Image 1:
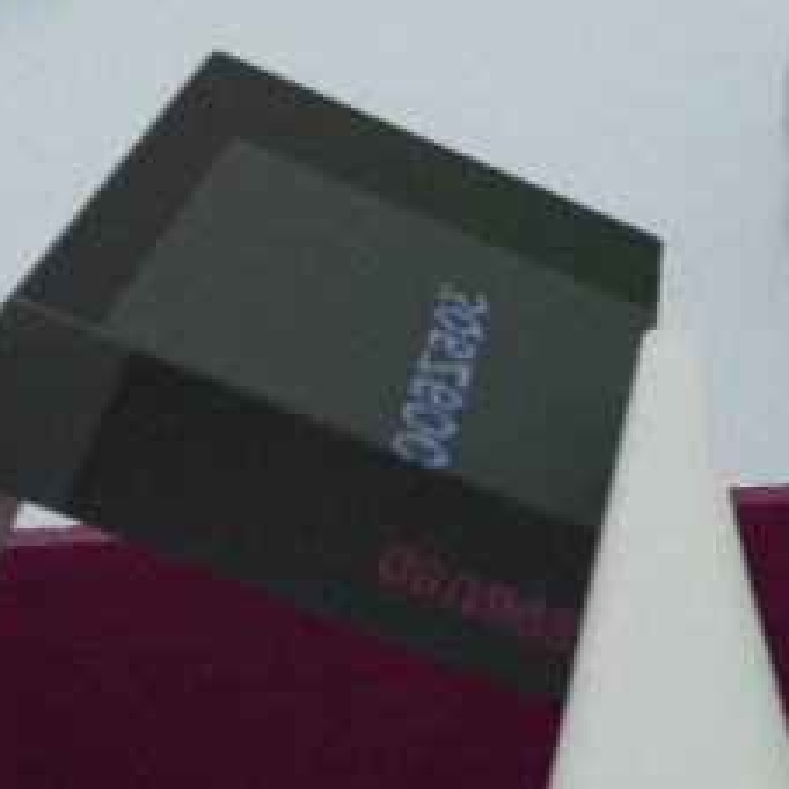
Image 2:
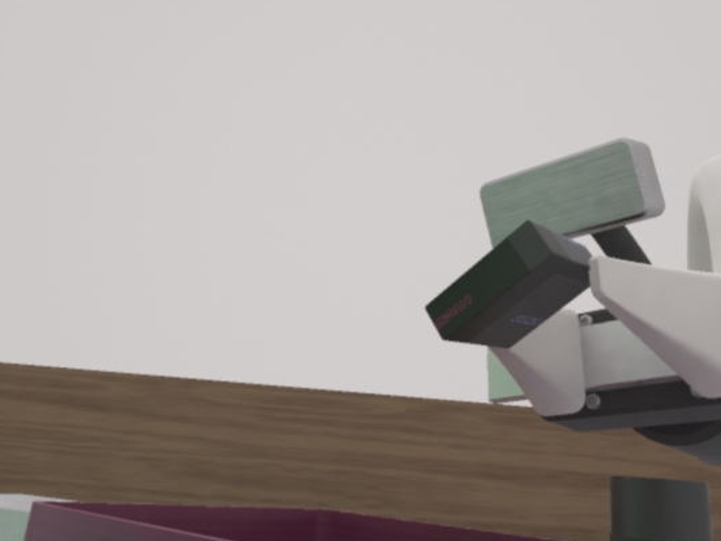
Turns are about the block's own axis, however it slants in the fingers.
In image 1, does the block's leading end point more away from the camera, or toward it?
away
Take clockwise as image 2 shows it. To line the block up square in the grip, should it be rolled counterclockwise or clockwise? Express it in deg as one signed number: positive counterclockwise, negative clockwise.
-26
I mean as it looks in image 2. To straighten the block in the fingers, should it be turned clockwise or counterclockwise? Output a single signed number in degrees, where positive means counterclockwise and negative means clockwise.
-26
